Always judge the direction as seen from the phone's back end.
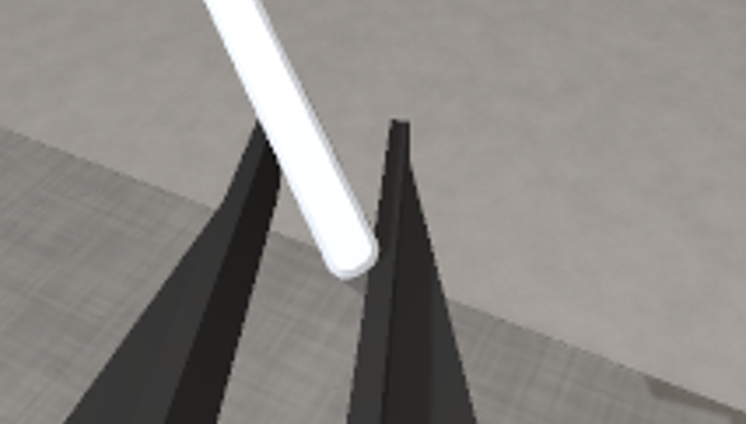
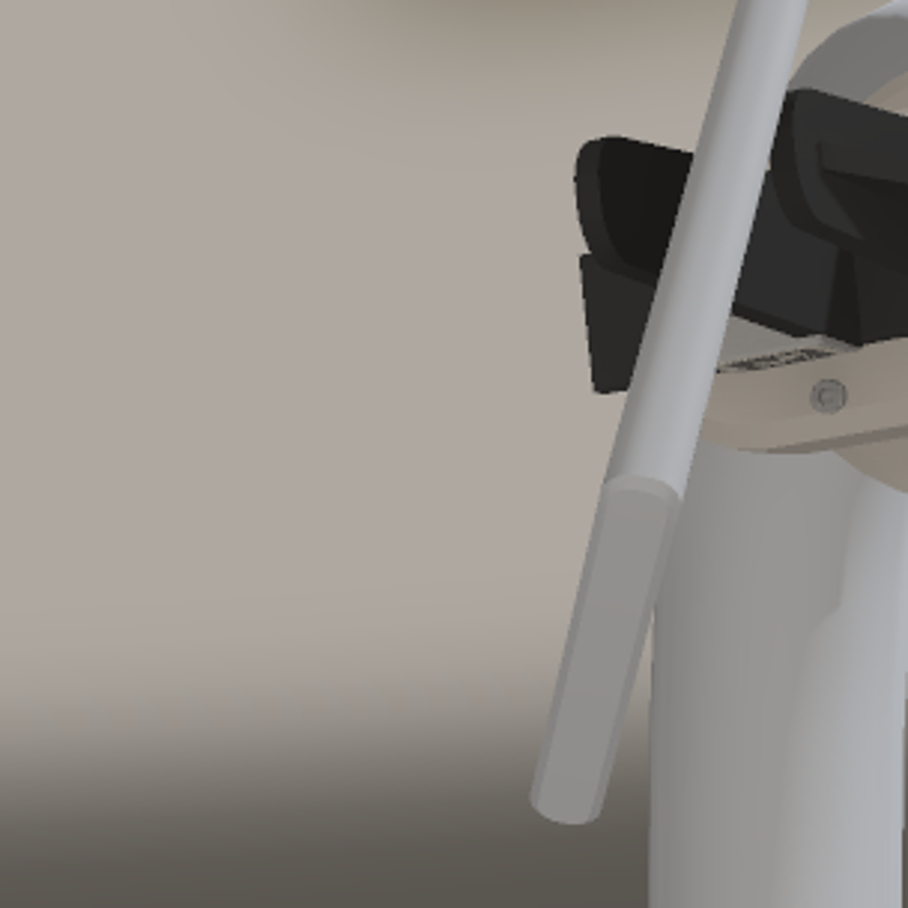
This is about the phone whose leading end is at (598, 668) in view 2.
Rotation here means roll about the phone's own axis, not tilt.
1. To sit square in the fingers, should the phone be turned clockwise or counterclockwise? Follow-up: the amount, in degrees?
Clockwise, 29°
